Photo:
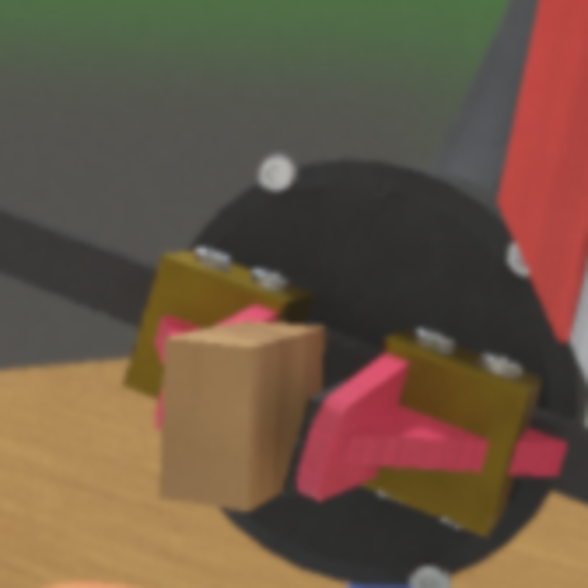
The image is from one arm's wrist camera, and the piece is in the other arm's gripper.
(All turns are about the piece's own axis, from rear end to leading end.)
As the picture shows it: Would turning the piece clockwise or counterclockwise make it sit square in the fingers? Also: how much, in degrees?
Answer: clockwise, 15°
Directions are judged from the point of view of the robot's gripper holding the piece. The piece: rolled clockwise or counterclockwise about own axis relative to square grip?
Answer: clockwise
